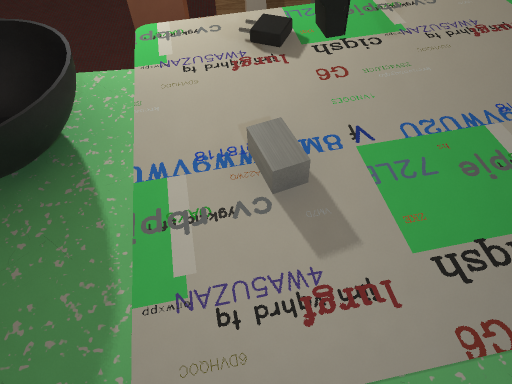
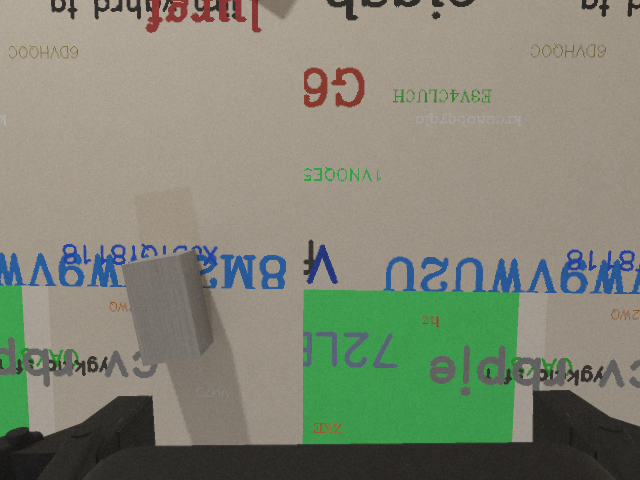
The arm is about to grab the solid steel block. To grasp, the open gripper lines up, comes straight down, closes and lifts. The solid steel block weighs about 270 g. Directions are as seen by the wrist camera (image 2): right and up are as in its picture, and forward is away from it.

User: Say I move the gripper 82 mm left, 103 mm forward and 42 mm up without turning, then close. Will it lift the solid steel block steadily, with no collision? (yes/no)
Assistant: yes
